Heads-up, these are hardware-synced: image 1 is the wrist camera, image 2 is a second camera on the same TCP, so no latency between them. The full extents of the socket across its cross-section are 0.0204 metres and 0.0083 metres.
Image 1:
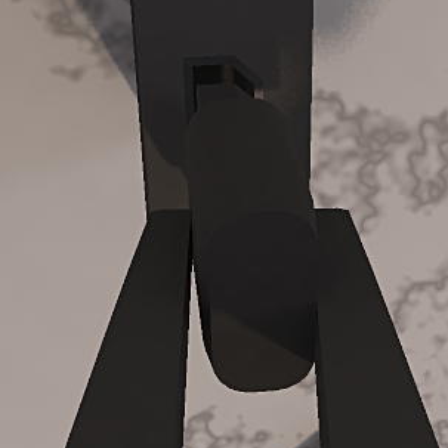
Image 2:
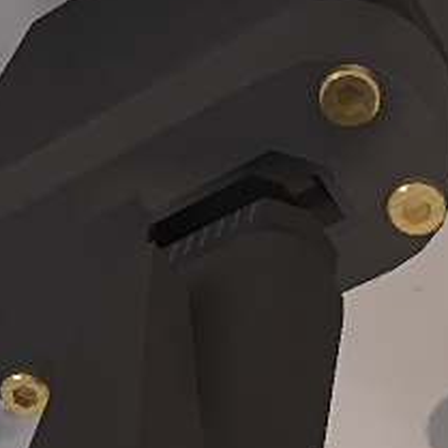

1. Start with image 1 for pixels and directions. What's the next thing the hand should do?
It's lined up and straight, so slide it straight in.
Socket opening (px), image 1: (225, 134)
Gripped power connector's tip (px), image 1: (229, 153)
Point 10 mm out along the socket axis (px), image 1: (232, 165)
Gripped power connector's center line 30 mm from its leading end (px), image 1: (254, 267)
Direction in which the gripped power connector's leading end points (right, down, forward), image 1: [-0.11, -0.55, 0.83]
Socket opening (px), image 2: (233, 228)
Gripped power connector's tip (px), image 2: (224, 262)
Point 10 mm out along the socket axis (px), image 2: (218, 282)
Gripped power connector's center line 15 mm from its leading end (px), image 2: (199, 350)
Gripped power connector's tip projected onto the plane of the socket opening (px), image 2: (233, 228)
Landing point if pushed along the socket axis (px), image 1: (225, 134)
